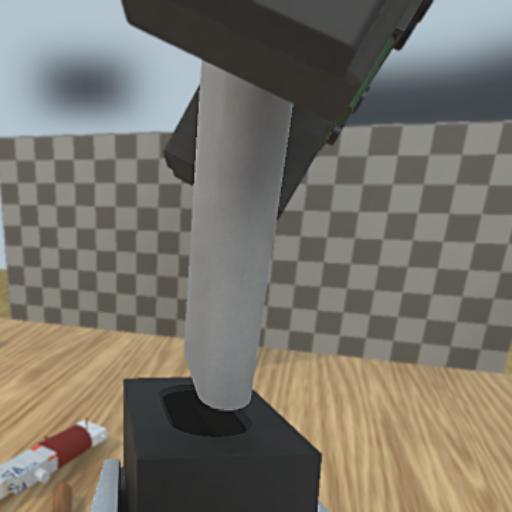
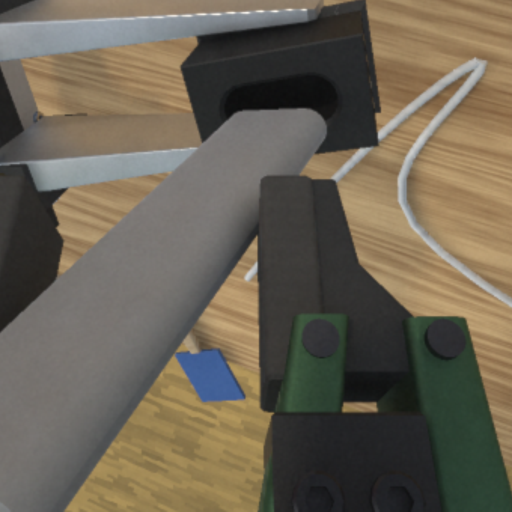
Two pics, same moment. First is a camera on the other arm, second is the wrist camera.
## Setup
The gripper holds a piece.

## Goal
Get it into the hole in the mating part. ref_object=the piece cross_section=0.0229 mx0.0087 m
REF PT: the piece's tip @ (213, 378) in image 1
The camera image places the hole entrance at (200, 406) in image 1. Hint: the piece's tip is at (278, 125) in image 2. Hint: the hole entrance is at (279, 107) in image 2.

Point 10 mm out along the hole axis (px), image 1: (202, 352)

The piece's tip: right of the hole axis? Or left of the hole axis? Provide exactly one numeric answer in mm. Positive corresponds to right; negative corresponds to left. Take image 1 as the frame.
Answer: +2.2

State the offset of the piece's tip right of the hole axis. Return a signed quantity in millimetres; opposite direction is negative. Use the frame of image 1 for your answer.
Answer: +2.2

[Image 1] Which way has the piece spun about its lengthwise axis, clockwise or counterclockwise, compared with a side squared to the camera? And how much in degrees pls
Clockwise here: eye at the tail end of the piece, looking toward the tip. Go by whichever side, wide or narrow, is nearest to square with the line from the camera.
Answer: 15 degrees counterclockwise

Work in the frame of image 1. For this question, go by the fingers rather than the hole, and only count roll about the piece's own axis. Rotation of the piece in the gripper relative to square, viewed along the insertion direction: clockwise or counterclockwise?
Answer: Counterclockwise
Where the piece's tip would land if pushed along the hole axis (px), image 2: (280, 116)
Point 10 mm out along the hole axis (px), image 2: (274, 125)
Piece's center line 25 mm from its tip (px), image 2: (226, 184)

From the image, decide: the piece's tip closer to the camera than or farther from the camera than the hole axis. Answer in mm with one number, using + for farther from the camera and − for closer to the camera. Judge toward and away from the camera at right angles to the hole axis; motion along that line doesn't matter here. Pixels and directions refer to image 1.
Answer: +0.4

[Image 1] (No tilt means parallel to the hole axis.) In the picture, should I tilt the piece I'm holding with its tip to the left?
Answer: No

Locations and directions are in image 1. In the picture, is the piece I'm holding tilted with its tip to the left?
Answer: Yes

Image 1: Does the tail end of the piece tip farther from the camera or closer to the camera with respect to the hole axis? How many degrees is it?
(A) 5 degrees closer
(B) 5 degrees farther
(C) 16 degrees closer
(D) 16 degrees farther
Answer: C
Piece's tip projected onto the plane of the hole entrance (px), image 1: (213, 406)
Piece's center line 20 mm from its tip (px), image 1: (224, 271)

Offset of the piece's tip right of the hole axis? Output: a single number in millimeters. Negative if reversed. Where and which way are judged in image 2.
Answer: +0.8

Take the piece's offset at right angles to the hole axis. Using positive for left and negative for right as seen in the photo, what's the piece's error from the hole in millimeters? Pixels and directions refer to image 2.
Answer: -0.8 mm

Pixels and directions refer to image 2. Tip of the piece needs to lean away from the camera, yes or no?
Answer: Yes
